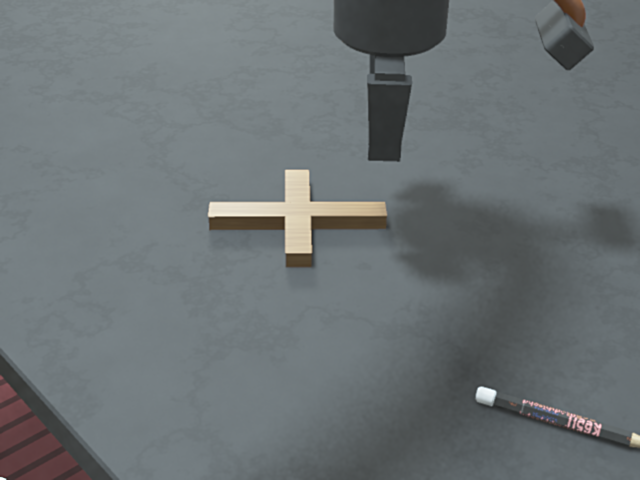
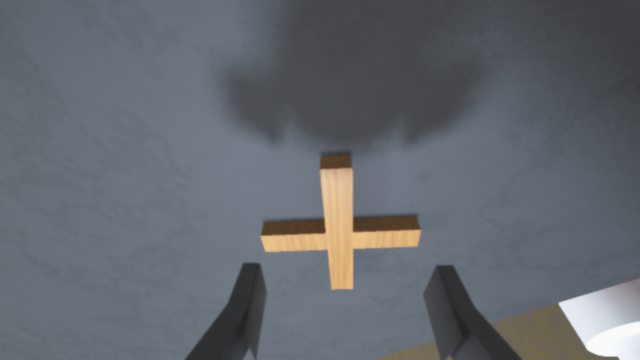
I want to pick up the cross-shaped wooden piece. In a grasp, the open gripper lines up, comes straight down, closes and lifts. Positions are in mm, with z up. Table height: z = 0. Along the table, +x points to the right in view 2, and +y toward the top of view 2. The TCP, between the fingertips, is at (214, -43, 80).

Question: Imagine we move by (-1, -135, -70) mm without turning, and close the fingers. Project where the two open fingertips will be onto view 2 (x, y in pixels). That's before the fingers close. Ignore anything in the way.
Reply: (294, 289) and (369, 290)

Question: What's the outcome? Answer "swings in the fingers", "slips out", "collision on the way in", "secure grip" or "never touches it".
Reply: secure grip

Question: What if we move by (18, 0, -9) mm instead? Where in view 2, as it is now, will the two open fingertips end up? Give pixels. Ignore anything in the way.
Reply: (308, 261) and (464, 263)

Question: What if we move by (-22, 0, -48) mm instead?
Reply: (237, 196) and (363, 198)

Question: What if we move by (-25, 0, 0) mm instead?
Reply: (203, 277) and (367, 279)

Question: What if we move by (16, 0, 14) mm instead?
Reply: (301, 313) and (483, 315)

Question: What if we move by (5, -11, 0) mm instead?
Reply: (279, 293) and (434, 295)

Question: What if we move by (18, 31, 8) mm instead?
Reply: (302, 250) and (514, 253)

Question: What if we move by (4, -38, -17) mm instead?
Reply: (285, 287) and (410, 288)

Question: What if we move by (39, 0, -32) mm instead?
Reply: (352, 220) and (489, 221)
